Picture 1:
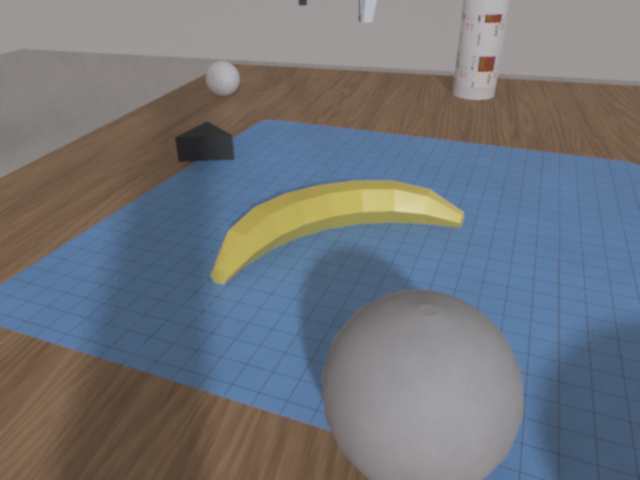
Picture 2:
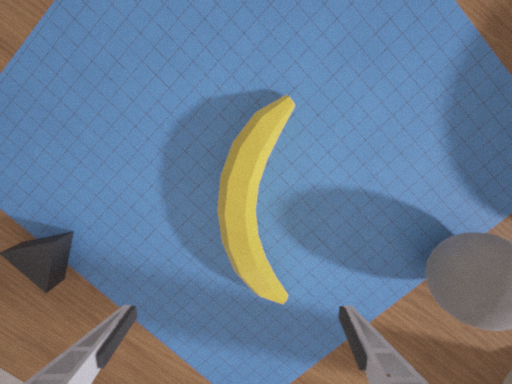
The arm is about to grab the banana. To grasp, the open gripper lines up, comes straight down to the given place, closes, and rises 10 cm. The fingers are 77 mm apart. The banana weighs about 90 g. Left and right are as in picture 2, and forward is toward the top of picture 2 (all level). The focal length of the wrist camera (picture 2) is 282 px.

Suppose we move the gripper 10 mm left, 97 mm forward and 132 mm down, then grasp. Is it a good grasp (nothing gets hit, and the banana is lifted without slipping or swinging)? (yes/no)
no

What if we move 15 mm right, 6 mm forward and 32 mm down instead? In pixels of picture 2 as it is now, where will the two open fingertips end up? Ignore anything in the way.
[194, 258] and [352, 257]
